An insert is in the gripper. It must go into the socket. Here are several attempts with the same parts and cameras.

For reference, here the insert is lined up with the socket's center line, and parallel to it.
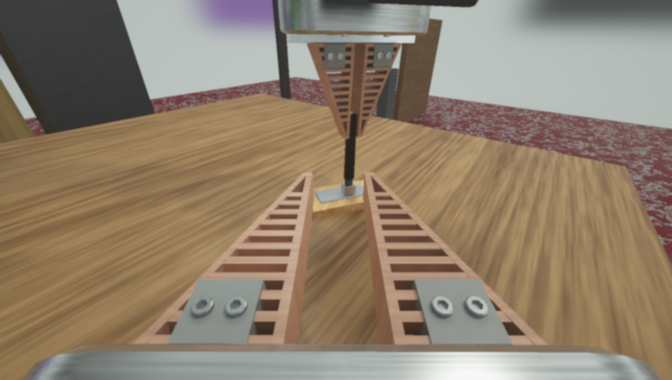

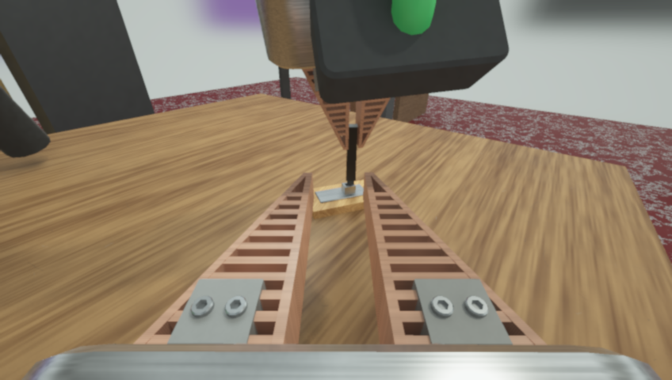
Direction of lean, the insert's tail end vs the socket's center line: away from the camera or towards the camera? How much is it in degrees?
towards, 19.0°
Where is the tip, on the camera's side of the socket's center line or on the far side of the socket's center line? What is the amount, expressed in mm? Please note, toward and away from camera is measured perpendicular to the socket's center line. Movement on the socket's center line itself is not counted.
far side, 0.5 mm
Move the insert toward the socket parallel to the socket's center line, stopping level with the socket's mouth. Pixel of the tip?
x=350, y=184

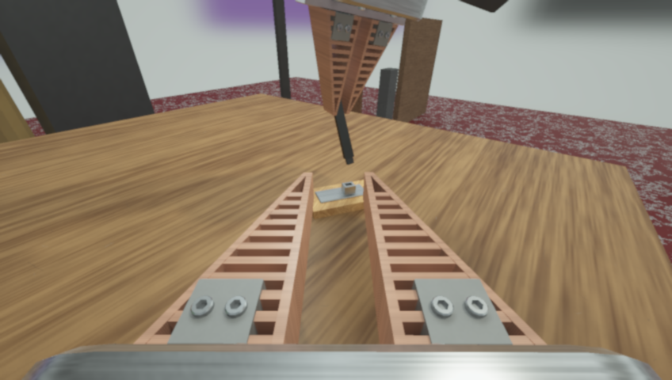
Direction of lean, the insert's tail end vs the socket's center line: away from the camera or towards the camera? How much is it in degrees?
away, 5.7°
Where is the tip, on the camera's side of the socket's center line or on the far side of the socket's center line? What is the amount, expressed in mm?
far side, 3.6 mm
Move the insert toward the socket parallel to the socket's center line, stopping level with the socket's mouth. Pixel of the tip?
x=349, y=182

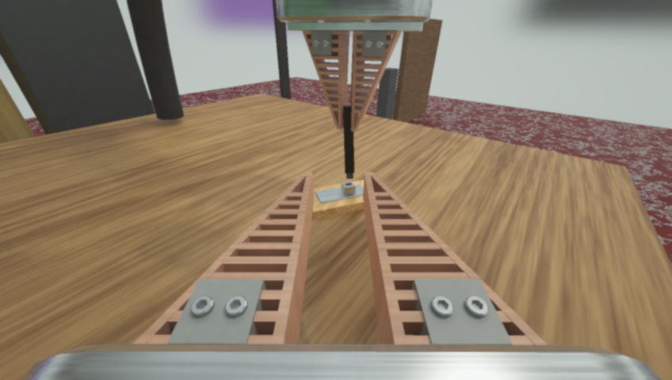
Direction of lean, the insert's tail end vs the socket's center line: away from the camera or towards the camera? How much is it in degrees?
towards, 2.0°
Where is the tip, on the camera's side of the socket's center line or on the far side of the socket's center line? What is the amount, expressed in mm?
camera's side, 1.1 mm
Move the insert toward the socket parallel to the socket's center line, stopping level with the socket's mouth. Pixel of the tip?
x=349, y=184

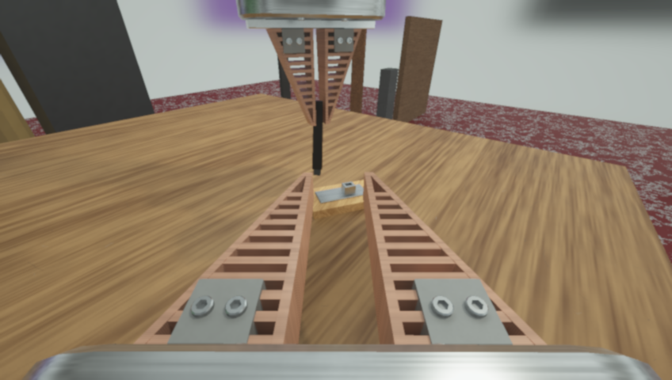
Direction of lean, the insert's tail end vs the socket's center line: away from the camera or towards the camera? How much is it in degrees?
away, 6.0°
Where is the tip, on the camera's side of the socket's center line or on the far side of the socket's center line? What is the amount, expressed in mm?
far side, 2.1 mm
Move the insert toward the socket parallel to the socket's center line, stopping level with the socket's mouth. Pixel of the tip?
x=317, y=183

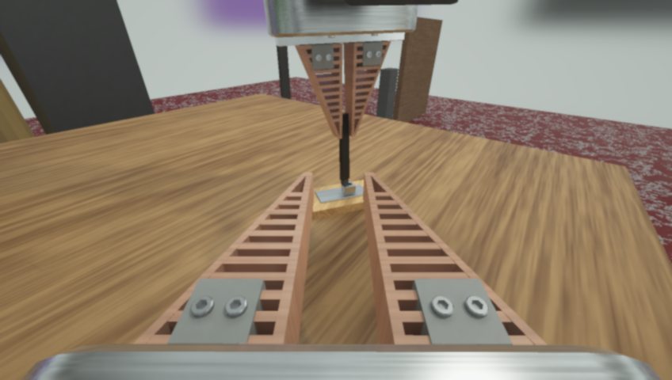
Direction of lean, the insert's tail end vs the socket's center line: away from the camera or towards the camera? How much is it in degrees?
away, 1.9°
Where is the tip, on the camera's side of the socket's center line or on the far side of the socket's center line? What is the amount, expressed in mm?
camera's side, 1.5 mm
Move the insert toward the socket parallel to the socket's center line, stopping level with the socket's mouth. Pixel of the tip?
x=344, y=184

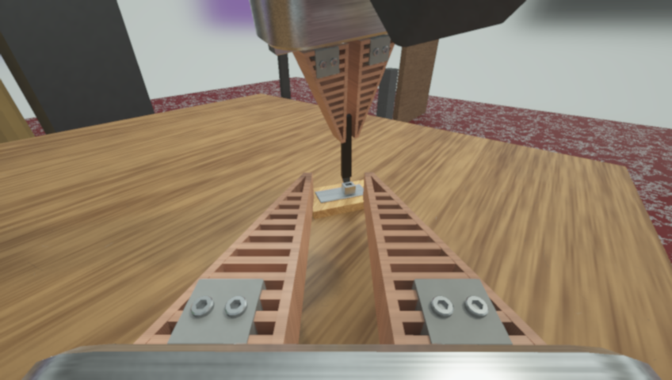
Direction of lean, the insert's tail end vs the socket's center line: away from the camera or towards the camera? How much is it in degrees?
towards, 13.4°
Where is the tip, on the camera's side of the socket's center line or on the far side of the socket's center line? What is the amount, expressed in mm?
camera's side, 6.5 mm
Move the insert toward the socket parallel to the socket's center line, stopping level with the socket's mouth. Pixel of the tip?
x=345, y=187

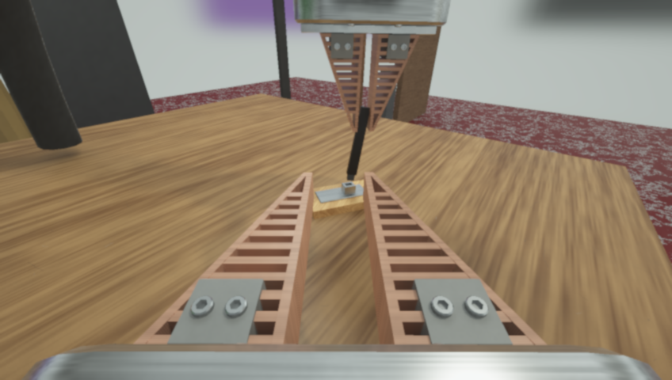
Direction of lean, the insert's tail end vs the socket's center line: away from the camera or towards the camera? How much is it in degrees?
away, 3.8°
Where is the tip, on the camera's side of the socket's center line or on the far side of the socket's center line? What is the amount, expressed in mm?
camera's side, 3.2 mm
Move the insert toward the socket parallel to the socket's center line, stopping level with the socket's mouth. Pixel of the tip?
x=349, y=185
